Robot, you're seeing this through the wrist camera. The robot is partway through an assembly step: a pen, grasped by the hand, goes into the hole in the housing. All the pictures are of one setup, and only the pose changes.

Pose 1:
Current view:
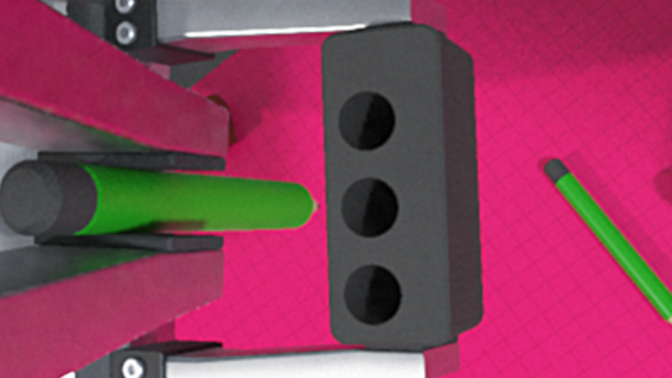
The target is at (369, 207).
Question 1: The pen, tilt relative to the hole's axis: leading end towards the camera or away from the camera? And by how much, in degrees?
0 degrees

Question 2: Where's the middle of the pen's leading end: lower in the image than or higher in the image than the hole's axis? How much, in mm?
0.0 mm

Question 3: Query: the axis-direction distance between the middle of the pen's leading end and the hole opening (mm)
32.1

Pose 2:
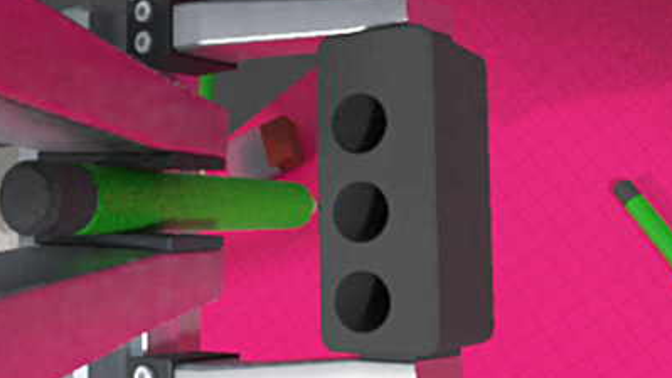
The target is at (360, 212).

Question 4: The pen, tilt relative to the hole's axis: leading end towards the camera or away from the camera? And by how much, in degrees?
7 degrees away

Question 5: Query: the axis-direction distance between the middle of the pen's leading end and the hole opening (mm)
25.8

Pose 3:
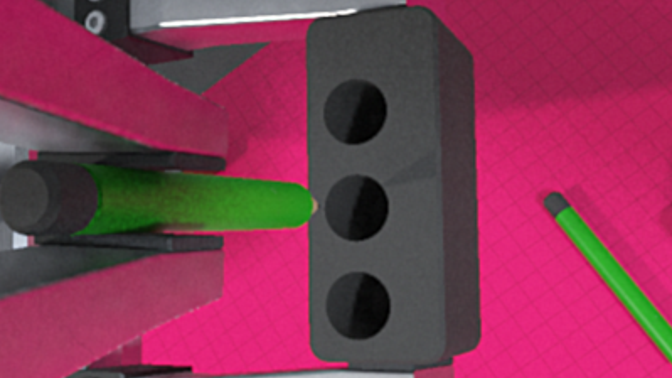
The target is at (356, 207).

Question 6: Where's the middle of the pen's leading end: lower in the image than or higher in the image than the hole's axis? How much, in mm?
1.3 mm lower

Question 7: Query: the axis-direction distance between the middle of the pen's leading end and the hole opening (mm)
8.8

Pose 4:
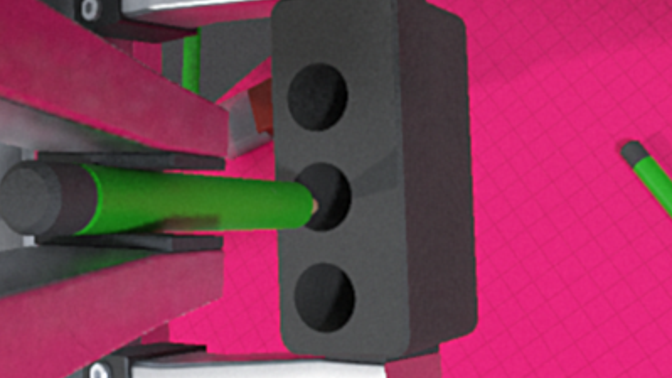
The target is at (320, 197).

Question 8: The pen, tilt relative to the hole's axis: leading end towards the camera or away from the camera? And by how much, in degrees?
8 degrees away

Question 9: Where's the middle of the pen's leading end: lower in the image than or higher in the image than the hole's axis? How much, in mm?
1.7 mm lower

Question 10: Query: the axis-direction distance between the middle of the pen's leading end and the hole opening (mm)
0.5

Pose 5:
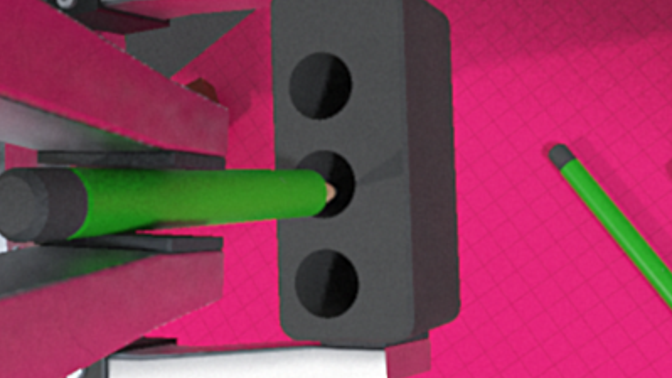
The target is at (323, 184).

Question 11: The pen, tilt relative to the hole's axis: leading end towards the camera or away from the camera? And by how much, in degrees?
2 degrees towards

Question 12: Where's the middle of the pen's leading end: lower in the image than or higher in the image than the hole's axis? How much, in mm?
1.2 mm lower

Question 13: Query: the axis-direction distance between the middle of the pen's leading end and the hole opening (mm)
2.9

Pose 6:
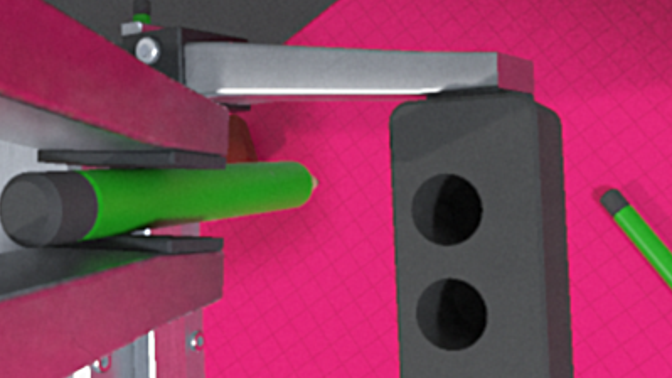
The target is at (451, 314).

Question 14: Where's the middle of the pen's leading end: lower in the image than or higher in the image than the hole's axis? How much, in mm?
27.9 mm higher

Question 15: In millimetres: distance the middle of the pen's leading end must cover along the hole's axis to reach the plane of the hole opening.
Hard to tell from nearly end-on: roughly 0 to 19 mm. A look from the side would settle it.

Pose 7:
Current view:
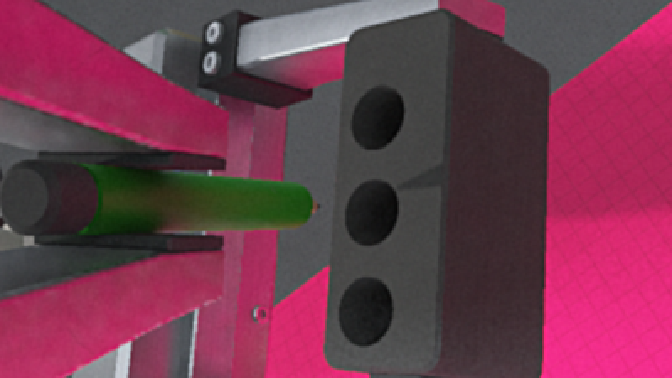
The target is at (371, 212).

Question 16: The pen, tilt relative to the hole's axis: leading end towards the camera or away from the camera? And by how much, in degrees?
24 degrees away

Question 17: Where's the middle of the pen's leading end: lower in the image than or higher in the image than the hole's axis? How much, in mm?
1.8 mm lower

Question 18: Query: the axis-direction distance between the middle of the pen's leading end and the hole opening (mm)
9.5

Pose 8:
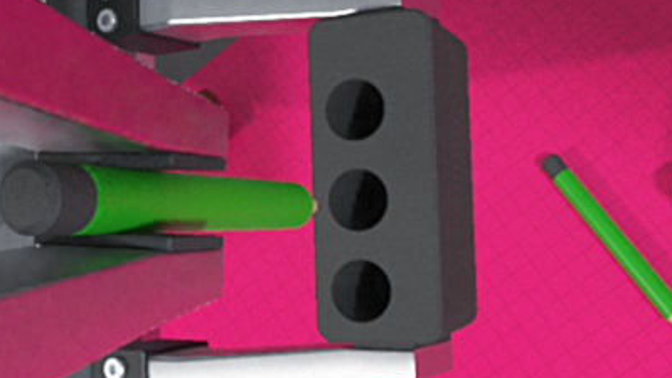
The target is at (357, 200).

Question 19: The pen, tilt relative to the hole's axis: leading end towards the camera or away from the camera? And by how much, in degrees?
0 degrees

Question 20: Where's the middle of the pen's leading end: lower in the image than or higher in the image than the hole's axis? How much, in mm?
1.5 mm lower

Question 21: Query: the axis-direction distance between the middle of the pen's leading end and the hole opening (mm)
22.4
